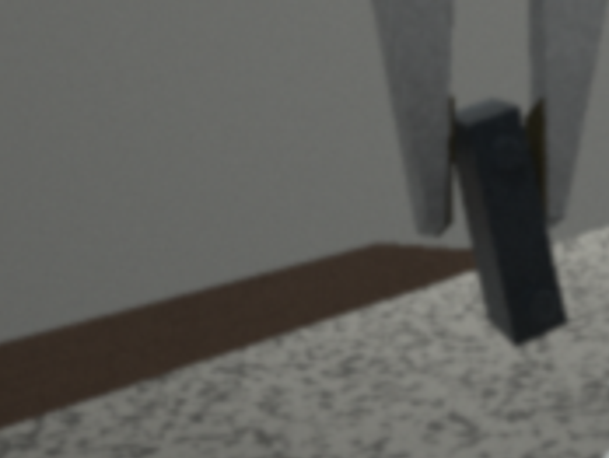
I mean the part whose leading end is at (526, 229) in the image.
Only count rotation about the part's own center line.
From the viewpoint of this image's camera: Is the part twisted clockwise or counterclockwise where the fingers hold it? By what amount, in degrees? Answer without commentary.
Counterclockwise, 19°
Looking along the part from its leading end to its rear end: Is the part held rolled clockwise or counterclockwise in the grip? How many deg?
Counterclockwise, 19°
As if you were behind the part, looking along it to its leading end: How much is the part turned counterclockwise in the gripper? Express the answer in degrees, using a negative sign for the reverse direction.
-19
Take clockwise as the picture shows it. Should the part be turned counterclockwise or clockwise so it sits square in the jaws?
Clockwise
